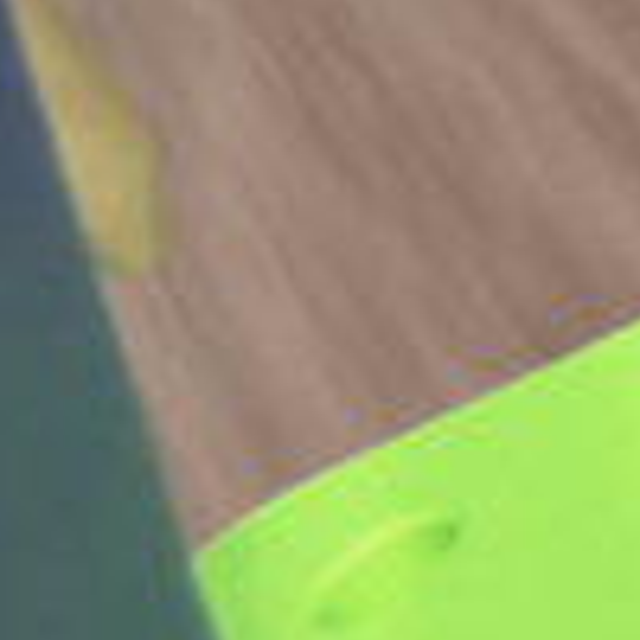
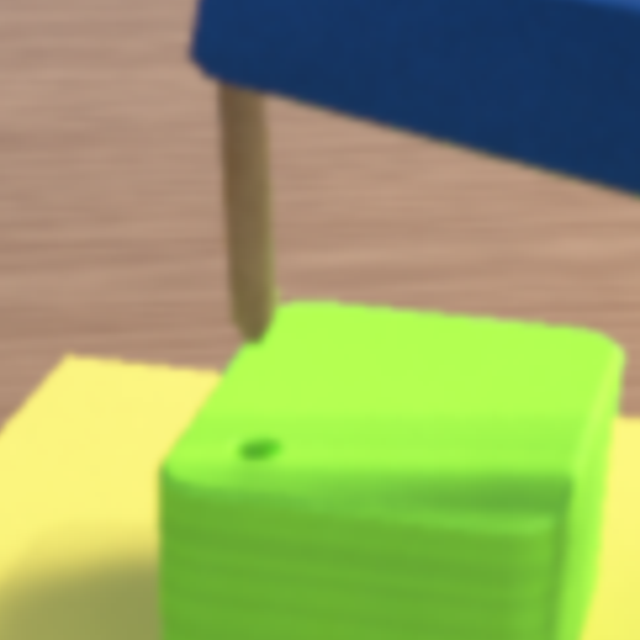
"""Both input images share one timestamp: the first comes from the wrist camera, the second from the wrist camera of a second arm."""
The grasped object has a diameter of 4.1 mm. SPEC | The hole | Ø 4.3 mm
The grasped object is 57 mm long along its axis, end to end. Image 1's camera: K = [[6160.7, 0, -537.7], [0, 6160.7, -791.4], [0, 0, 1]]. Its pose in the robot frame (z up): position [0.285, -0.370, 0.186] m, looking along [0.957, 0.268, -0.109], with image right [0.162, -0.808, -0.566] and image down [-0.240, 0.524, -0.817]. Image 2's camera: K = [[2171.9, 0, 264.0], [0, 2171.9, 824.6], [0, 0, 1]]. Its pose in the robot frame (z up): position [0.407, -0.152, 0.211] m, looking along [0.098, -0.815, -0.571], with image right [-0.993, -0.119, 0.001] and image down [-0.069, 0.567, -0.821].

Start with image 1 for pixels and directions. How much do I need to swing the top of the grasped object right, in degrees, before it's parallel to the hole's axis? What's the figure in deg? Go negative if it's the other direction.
0
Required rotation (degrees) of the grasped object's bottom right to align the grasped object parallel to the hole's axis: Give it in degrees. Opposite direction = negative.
0
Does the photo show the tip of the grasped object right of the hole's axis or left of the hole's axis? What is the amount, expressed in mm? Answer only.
1 mm left
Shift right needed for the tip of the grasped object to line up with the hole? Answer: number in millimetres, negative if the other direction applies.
1
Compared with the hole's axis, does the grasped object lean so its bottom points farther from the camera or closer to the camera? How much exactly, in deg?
3° closer
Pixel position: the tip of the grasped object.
x=137, y=263
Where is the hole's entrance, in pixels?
x=380, y=568
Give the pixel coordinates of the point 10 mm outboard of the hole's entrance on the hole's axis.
x=160, y=249
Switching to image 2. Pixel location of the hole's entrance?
x=256, y=447
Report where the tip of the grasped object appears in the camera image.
x=255, y=344
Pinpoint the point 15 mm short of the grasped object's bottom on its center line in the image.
x=246, y=172
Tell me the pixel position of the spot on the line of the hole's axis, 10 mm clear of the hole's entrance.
x=255, y=341
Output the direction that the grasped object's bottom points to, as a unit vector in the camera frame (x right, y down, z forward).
[0.05, 0.81, 0.58]
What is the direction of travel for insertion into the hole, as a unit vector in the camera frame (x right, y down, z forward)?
[0.00, 0.82, 0.57]
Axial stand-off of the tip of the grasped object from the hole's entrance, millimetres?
10 mm
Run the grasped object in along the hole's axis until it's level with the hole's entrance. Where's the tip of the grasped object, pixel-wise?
x=255, y=451
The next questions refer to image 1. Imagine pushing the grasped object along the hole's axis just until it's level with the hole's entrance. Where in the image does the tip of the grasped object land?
x=358, y=581
